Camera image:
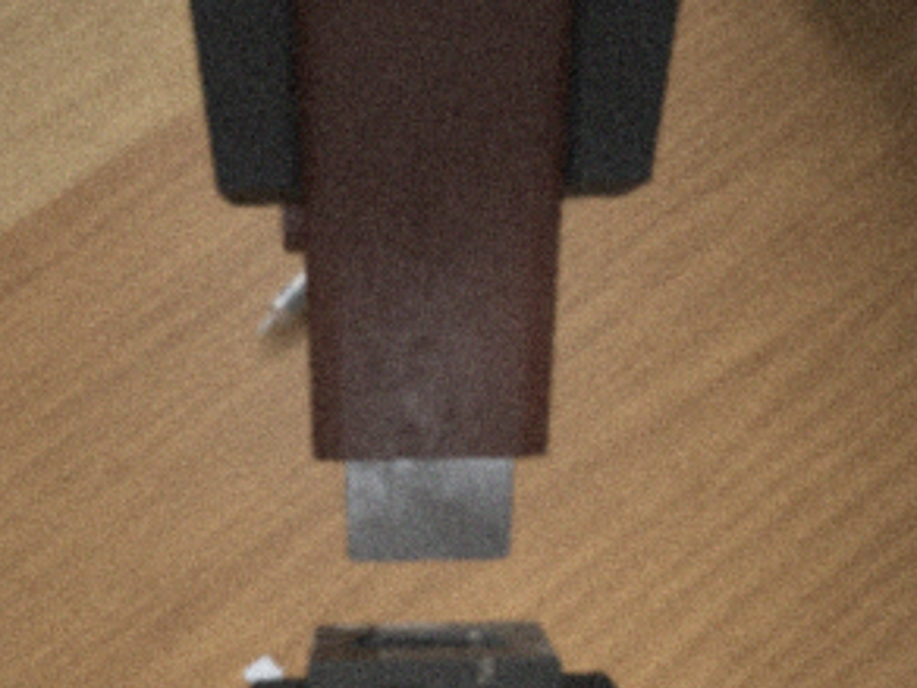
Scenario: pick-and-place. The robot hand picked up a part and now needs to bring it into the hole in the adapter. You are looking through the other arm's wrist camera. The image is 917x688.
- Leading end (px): x=427, y=557
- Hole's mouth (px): x=427, y=639
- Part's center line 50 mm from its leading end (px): x=430, y=70
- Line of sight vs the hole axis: 72.8°
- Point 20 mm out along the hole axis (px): x=428, y=480

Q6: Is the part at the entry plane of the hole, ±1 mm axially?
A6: No
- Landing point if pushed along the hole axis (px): x=427, y=639
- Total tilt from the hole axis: 0.0°
